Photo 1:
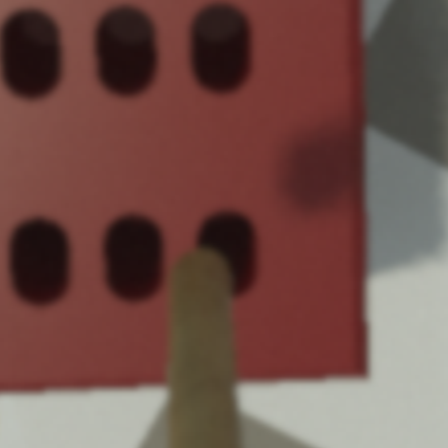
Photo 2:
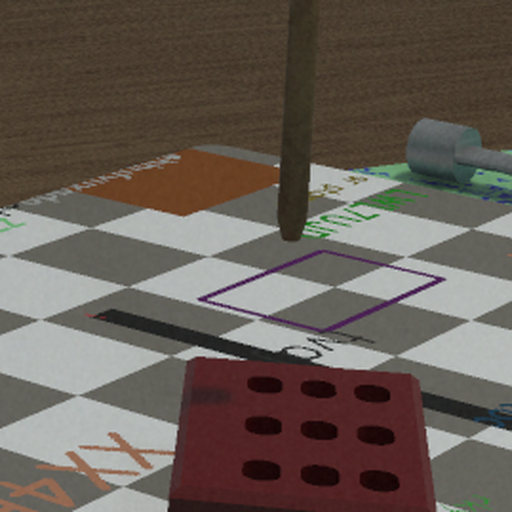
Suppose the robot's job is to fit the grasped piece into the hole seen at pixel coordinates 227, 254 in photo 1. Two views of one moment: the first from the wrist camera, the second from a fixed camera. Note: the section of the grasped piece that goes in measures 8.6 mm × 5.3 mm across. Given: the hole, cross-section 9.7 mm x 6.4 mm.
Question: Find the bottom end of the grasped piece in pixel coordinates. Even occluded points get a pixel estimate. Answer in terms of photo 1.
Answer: (199, 284)
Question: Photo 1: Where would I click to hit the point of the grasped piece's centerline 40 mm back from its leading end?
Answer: (204, 425)
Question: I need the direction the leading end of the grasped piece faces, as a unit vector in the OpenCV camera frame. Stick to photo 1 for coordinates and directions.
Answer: [-0.10, -0.18, 0.98]
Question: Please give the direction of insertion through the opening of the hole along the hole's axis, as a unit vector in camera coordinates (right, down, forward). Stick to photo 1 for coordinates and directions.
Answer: [-0.10, -0.18, 0.98]
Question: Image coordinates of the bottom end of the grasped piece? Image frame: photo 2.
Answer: (290, 237)
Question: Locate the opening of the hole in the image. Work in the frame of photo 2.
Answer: (265, 384)
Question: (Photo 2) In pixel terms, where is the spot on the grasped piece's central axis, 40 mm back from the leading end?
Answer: (304, 20)
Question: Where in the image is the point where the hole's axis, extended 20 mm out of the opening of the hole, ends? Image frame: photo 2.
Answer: (271, 280)
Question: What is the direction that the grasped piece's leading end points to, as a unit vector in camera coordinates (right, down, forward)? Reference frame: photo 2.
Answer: [-0.02, 0.98, 0.19]
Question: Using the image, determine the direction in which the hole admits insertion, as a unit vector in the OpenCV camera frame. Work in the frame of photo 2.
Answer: [-0.02, 0.98, 0.19]
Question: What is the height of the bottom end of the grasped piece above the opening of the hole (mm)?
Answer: 29.9 mm
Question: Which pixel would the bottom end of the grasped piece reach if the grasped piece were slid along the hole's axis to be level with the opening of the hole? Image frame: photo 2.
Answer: (281, 395)
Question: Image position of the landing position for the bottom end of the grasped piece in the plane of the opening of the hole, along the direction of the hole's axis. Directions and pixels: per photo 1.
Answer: (197, 208)
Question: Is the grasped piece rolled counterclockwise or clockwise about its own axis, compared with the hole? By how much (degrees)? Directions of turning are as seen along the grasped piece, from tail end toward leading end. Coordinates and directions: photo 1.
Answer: 0.0 deg
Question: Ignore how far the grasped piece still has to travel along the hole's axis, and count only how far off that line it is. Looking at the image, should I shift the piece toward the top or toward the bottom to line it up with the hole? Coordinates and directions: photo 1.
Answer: Shift it toward the bottom of the image.
